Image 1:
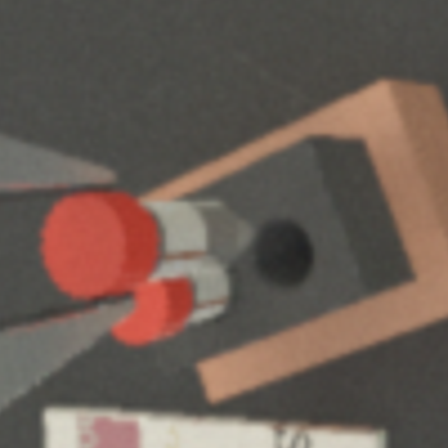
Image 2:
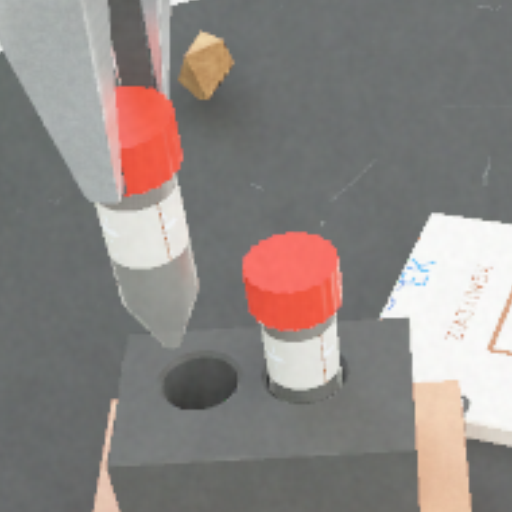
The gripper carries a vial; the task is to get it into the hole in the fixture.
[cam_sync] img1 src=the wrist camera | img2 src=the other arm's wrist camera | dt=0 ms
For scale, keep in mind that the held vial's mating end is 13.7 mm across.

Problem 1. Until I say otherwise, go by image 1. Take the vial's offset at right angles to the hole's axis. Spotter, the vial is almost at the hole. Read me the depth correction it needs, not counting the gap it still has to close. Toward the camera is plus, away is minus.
-1.1 mm
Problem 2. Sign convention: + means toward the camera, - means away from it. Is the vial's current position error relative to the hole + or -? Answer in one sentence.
The error is +.
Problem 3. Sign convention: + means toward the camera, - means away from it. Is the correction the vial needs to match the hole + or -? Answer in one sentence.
The correction is -.
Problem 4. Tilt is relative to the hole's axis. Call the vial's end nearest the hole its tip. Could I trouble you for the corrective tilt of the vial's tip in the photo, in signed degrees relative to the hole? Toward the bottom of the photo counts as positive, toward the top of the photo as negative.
-2°
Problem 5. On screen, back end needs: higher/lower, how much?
Lower, 2°
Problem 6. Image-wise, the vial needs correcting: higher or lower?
Lower
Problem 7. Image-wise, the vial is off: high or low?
High
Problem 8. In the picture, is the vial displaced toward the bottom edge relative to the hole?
No
